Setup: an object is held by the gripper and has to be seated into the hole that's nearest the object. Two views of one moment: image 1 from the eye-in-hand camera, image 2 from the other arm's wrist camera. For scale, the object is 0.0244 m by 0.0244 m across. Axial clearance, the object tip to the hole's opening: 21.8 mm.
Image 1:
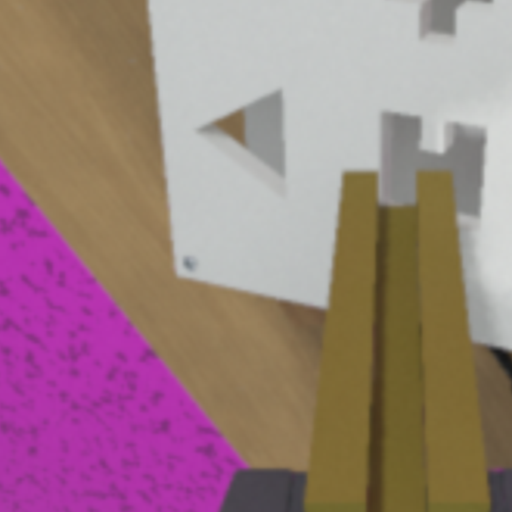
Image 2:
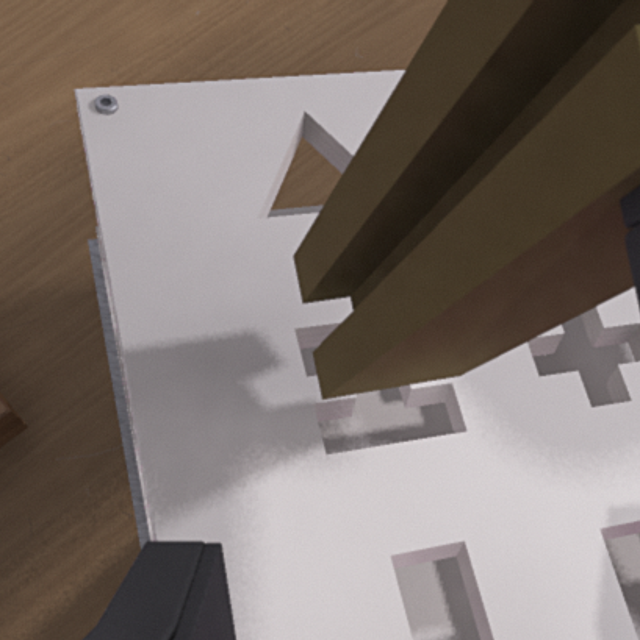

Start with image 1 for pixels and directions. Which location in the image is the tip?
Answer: [397, 220]

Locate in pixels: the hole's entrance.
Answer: [431, 172]

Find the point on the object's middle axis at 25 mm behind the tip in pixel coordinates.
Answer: [397, 270]

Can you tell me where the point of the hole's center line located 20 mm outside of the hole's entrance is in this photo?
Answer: [401, 203]

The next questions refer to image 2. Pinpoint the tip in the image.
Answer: [378, 317]

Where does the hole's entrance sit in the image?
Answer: [380, 379]

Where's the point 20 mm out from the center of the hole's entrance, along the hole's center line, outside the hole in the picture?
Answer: [396, 322]

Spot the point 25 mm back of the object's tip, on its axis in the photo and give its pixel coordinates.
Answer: [417, 282]

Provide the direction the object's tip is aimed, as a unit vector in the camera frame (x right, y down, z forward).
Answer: [-0.31, 0.09, 0.95]

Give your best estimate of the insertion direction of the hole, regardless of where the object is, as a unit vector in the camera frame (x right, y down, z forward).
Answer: [-0.20, 0.44, 0.88]

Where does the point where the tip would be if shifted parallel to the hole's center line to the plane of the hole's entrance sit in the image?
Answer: [362, 381]

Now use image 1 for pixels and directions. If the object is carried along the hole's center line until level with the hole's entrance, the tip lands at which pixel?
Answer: [429, 185]

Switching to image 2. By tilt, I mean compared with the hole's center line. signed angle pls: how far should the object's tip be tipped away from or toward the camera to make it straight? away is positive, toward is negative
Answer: -19°

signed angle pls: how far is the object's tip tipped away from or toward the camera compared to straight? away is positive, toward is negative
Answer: +19°

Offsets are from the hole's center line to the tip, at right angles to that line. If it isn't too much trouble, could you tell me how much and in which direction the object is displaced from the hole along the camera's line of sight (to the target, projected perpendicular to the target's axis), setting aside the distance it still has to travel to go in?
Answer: 1 mm toward the camera

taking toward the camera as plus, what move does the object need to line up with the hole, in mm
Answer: -1 mm

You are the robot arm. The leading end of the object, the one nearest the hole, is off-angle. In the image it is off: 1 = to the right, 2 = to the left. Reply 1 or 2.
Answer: 2

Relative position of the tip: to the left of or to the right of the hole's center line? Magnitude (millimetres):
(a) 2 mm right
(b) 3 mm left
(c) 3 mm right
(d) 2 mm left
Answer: b

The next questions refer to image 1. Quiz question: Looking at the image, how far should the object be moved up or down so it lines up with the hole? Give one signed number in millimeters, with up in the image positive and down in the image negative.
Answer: +3 mm

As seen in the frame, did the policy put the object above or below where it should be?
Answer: Below
